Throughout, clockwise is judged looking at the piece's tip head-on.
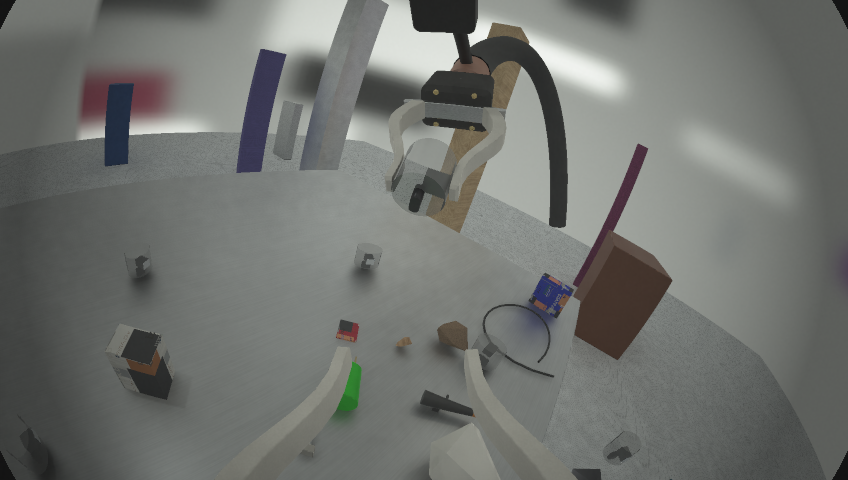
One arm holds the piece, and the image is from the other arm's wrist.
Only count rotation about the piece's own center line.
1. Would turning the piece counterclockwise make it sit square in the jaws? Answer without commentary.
Yes
